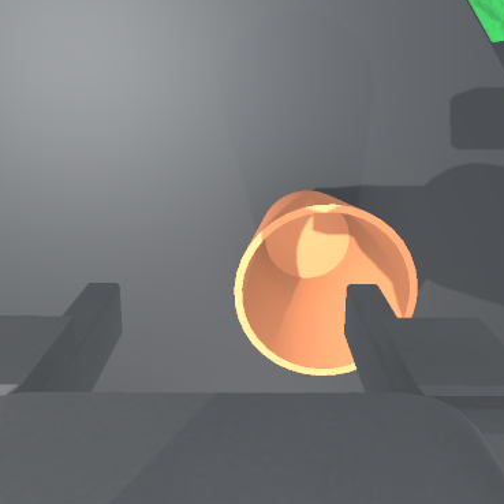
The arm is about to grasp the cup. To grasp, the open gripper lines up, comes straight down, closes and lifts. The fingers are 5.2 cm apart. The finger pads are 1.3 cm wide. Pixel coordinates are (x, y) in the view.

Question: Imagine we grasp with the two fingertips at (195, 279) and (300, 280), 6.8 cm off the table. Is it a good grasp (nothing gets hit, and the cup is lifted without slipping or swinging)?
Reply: Yes.
